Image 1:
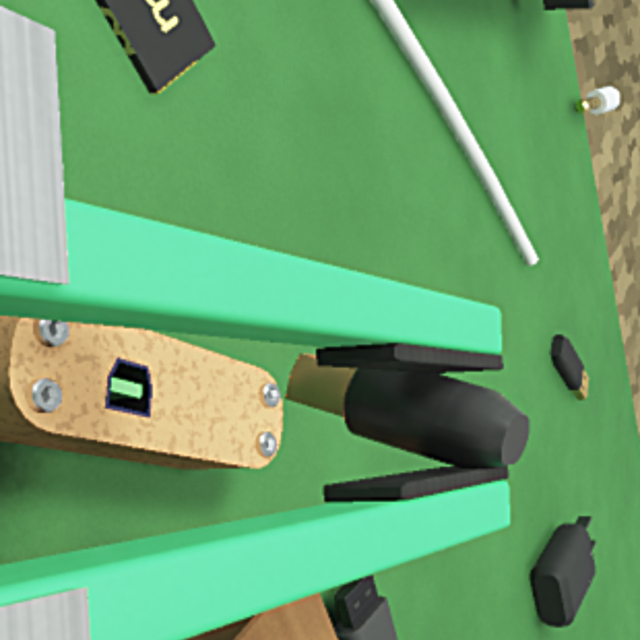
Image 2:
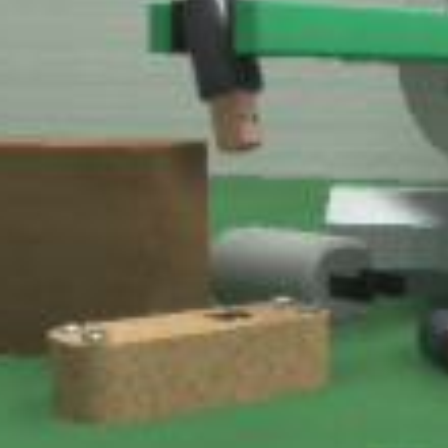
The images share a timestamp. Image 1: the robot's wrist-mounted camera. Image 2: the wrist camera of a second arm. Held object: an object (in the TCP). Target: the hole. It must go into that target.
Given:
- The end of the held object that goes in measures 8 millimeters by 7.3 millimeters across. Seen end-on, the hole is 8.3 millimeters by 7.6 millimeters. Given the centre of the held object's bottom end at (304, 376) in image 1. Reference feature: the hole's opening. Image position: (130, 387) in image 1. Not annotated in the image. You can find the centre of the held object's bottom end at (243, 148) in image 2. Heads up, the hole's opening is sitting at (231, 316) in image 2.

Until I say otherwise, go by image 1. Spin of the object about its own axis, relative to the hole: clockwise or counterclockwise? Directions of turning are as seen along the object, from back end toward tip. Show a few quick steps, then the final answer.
Across its tip, its midline runs from (299, 398) to (309, 354)
Matched to the hole, that would run from (297, 398) to (312, 354)
So it's rolled about 11° counterclockwise
Final answer: counterclockwise
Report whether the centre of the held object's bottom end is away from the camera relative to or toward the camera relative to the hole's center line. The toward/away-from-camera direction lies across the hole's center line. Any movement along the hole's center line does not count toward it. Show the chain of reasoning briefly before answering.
Image 1: tip at (304, 376), hole at (130, 387)
Image 2: tip at (243, 148), hole at (231, 316)
Let g be the gap along the axis, d the offset away from image 1's camera, and s the offset downward in image 1
s ≈ -0.2 mm
In image 1 it looks 23.8 mm out along the axis: 0.73 g + 0.68 d = 23.8
In image 2 it looks 35.9 mm out along the axis: 0.98 g - 0.14 d + 0.12 s = 35.9
Solving: g = 36.1 mm, d = -3.8 mm
Final answer: toward
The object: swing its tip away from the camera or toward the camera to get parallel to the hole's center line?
toward
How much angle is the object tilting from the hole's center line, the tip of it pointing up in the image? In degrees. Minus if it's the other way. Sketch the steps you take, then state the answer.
Tip at (304, 376)
30 mm back along its center line: (473, 427)
If it were straight, that would be at (481, 366)
The difference has a component of 60.4 px down in the image
At about 6.65 px/mm, that's 60.4 / 6.65 = 9.1 mm
Its back end leans asin(9.1 / 30) = 18° that way, so its tip points up in the image
Final answer: 18
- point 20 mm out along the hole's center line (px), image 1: (232, 381)
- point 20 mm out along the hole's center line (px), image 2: (231, 224)
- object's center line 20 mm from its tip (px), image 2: (224, 58)
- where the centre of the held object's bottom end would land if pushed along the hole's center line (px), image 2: (243, 314)
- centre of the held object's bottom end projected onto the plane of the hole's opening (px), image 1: (112, 387)
